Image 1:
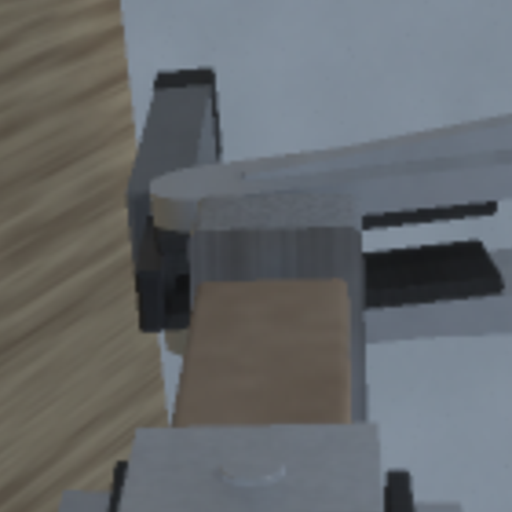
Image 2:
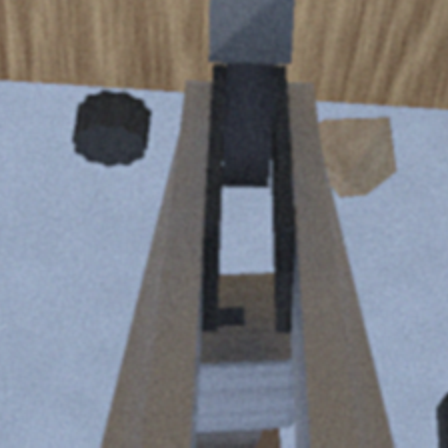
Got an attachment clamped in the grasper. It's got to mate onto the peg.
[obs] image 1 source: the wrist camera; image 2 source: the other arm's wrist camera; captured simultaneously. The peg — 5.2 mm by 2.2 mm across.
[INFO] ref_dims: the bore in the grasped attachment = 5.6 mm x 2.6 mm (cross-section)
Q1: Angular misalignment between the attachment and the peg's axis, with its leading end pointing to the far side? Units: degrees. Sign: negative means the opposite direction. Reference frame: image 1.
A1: -1

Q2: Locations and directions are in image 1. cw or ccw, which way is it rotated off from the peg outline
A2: cw

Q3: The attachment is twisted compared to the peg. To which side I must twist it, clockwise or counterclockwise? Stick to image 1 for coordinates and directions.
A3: Counterclockwise

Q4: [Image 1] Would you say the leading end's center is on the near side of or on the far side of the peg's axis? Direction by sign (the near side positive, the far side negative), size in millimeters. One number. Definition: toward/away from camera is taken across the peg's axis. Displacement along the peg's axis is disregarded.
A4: +5

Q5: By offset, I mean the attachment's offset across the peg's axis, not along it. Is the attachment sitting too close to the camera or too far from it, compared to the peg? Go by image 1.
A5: Too close

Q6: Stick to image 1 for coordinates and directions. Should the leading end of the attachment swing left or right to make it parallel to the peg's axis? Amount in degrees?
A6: Left, 1°
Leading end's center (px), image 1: x=281, y=292
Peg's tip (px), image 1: x=150, y=303
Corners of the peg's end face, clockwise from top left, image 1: x=140, y=279, x=155, y=277, x=160, y=327, x=145, y=329
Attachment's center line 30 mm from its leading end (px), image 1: x=269, y=441
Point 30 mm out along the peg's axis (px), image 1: x=122, y=440
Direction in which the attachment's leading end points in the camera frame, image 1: [0.02, -0.11, 0.99]
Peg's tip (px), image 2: x=245, y=184
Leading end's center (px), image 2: x=219, y=317
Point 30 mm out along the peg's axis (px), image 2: x=239, y=386
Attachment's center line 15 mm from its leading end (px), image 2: x=218, y=420
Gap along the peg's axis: 8 mm
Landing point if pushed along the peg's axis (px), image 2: x=220, y=254
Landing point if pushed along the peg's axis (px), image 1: x=282, y=260

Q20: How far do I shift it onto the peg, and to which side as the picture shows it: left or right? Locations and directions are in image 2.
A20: 3 mm to the right
